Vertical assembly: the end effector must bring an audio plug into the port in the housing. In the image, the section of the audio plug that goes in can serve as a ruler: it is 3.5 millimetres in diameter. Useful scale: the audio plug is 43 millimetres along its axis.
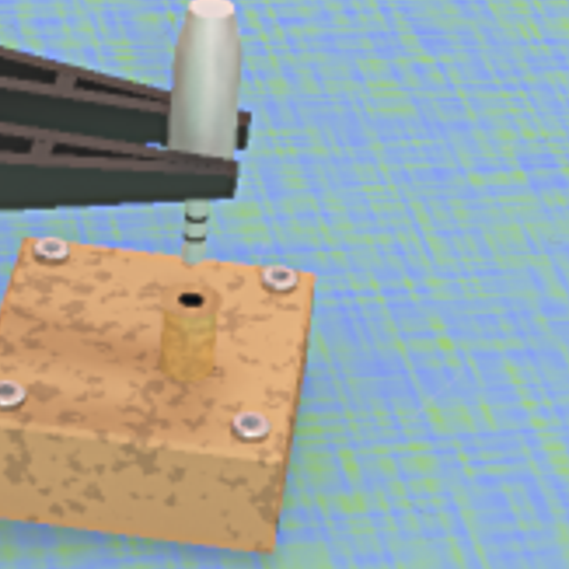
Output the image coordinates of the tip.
(192, 260)
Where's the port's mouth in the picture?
(191, 300)
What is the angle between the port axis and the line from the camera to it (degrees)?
55°
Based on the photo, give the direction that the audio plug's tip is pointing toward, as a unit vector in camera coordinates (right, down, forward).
[-0.06, 0.82, 0.58]
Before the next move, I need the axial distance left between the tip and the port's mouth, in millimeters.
7.4 mm
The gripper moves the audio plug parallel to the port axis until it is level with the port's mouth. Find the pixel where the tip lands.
(189, 300)
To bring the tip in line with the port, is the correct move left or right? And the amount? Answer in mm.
right, 0.2 mm
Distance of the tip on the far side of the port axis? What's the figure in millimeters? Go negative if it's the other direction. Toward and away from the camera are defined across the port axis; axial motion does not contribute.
-0.1
